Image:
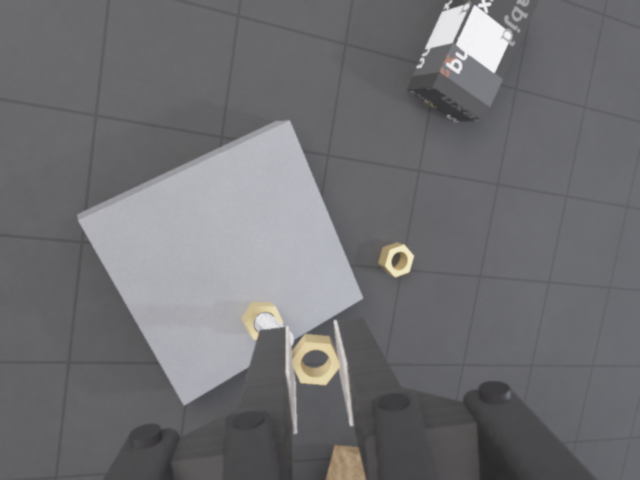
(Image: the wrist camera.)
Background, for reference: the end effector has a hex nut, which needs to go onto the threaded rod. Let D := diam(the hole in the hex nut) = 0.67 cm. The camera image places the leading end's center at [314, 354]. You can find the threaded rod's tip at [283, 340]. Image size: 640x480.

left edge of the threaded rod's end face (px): [272, 342]
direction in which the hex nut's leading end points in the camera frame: [-0.05, -0.21, 0.98]
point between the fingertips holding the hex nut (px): [314, 349]
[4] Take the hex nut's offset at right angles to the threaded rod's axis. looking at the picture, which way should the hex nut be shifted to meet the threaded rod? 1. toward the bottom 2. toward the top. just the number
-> 1
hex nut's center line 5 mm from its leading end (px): [315, 363]
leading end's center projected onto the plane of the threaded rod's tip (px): [285, 328]
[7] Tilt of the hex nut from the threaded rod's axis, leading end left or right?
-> right
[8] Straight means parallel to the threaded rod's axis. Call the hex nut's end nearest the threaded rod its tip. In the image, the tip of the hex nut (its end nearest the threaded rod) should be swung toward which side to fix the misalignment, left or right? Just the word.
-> left
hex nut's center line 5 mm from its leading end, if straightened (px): [323, 362]
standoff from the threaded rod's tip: 19.2 mm
